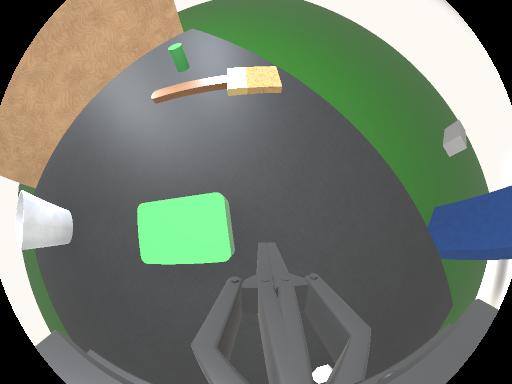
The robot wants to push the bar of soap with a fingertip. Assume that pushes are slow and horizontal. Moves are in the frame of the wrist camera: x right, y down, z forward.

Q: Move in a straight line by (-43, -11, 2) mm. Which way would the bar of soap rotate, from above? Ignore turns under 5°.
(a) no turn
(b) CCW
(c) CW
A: a
